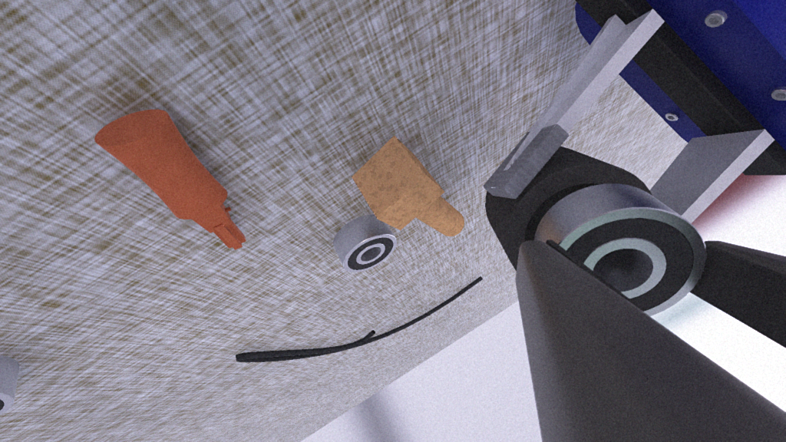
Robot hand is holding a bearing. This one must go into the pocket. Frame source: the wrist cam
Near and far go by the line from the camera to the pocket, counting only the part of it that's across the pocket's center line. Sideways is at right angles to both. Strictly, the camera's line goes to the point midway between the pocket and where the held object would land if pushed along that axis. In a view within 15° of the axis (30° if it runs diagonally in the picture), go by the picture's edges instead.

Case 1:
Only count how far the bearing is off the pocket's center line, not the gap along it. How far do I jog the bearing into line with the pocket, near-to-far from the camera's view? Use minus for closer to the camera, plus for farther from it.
+3.3 mm
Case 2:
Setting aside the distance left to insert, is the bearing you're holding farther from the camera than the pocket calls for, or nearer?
Nearer
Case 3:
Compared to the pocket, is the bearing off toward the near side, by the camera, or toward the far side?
Toward the near side, 3.3 mm.
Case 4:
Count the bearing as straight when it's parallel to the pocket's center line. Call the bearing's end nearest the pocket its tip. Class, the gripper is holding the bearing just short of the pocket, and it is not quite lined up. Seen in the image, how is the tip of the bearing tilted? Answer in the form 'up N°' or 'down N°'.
up 7°
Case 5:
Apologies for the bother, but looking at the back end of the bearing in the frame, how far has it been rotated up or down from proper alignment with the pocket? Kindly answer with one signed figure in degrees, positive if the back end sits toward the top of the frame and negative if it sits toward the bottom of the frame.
-7°
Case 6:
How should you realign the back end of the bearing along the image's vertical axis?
Tilt it up
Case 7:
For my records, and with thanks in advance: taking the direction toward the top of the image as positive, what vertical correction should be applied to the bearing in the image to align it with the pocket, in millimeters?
-2.5 mm
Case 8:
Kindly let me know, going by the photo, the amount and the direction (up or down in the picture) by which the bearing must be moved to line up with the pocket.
Down, 2.5 mm
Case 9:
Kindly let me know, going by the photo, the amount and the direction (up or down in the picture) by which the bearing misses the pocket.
Up, 2.5 mm
